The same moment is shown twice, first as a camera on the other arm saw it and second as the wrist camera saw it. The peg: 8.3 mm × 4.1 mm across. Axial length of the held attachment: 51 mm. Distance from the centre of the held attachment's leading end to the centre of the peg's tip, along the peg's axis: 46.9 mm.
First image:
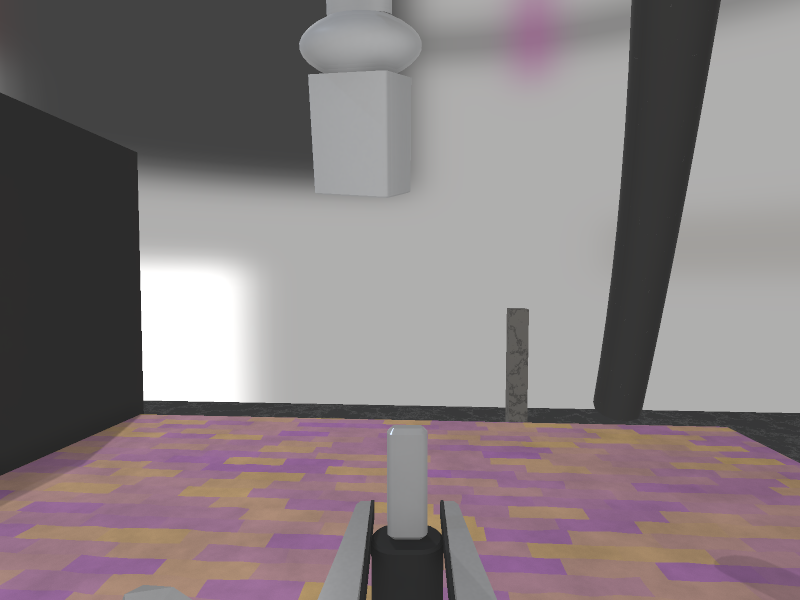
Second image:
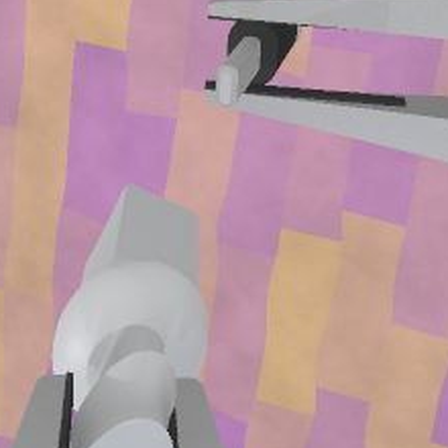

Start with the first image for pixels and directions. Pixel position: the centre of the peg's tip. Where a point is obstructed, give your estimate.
(407, 426)
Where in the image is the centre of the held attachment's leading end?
(363, 193)
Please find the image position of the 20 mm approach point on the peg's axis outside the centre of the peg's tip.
(407, 328)
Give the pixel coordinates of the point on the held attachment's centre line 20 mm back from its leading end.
(360, 81)
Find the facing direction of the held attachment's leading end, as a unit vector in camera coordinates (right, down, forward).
[0.00, 0.94, 0.34]
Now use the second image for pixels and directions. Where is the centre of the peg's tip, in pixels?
(225, 88)
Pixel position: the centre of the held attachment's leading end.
(141, 241)
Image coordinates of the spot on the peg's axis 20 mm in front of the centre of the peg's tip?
(197, 124)
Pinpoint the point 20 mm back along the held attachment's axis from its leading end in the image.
(132, 318)
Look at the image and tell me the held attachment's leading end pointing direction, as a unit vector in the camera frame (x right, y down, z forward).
[0.08, -0.24, 0.97]
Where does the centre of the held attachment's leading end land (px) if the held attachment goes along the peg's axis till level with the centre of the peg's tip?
(218, 129)
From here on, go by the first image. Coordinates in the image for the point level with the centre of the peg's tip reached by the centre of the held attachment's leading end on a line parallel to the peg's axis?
(365, 425)
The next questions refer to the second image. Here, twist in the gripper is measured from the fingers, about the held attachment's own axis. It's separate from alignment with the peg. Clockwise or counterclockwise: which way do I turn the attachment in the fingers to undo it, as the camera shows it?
counterclockwise
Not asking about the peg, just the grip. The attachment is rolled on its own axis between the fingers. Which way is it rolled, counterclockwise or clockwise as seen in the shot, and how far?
Clockwise, 24°
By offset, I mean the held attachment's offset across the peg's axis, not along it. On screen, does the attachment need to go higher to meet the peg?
Yes
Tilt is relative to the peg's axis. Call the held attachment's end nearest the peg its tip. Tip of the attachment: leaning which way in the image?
Left
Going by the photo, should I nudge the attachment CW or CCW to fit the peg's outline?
Nudge it 23° CCW.
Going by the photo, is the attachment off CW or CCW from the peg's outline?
It's off 23° CW.
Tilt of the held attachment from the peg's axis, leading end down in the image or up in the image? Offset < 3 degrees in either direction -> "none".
none
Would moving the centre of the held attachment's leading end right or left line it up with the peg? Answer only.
Right
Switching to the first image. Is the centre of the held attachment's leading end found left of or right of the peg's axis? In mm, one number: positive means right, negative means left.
-8.5
